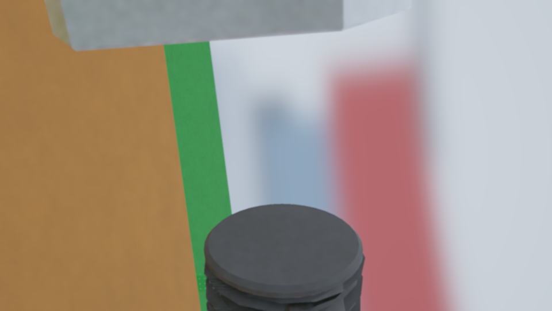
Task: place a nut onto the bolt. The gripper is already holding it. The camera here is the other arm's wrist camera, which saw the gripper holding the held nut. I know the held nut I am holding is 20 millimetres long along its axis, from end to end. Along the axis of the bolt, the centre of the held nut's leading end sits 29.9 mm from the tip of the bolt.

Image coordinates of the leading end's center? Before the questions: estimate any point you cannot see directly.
(230, 23)
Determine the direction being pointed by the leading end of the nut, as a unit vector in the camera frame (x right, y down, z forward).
[0.07, 0.93, 0.37]
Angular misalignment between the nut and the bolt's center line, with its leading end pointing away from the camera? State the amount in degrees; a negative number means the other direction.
1
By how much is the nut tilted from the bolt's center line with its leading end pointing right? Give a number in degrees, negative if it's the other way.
4
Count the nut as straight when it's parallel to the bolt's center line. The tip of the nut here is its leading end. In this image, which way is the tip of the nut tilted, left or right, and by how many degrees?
Right, 4 degrees
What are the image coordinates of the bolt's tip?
(283, 237)
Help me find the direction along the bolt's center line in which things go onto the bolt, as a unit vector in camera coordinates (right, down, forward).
[0.00, 0.94, 0.35]
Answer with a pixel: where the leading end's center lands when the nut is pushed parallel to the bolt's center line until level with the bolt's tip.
(237, 234)
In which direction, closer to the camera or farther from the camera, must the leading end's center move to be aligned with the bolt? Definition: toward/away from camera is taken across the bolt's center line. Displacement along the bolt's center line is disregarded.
Closer
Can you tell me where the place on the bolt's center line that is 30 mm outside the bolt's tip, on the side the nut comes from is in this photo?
(284, 22)
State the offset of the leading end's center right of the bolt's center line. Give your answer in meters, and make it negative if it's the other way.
-0.0067
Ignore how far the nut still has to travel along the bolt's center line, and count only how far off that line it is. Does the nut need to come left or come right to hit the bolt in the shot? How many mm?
Right, 6.7 mm
